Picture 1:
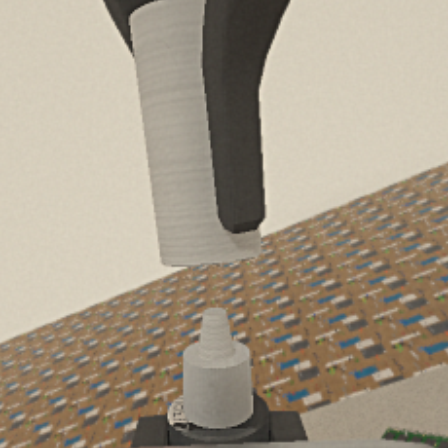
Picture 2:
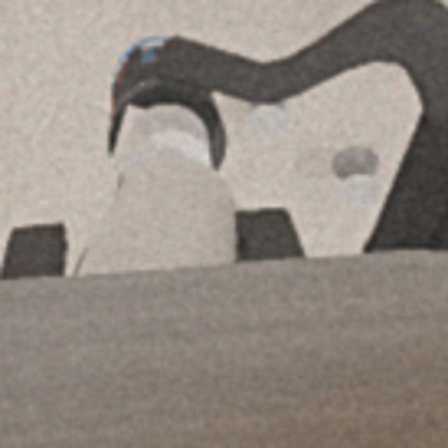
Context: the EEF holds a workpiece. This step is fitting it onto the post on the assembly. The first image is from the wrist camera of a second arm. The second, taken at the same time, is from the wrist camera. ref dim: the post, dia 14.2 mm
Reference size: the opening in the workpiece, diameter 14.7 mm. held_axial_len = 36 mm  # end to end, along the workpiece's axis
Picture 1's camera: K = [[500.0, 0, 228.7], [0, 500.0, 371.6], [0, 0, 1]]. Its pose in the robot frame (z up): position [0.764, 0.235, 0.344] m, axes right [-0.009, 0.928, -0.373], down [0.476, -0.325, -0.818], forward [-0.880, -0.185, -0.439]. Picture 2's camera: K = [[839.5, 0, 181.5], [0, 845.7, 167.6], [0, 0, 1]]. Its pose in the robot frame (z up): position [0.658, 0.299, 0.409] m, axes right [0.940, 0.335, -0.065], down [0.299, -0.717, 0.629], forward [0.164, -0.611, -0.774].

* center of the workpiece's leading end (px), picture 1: (211, 258)
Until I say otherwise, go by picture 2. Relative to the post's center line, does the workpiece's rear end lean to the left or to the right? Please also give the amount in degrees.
10° left
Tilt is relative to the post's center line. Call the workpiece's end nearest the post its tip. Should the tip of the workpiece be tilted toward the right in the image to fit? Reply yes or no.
no
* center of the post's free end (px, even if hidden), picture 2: (173, 188)
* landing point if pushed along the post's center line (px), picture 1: (213, 311)
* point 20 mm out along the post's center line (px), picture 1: (210, 197)
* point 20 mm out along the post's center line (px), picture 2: (180, 244)
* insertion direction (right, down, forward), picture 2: [-0.06, -0.34, 0.94]
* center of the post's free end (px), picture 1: (214, 311)
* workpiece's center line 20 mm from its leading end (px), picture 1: (199, 132)
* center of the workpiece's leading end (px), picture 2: (176, 214)
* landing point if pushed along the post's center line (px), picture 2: (172, 189)
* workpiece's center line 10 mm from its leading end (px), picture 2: (167, 246)
